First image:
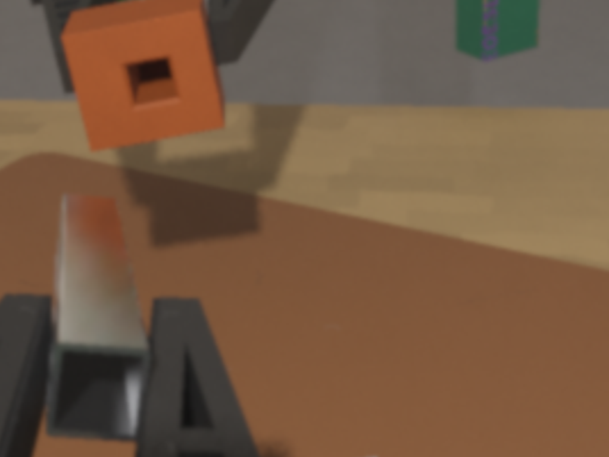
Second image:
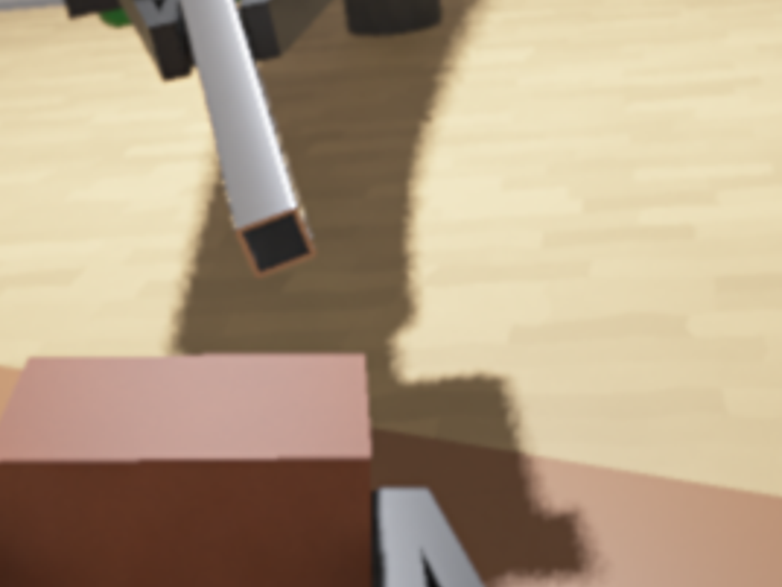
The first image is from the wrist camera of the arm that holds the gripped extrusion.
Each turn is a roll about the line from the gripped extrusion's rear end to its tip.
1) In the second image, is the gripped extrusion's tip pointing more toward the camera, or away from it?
toward
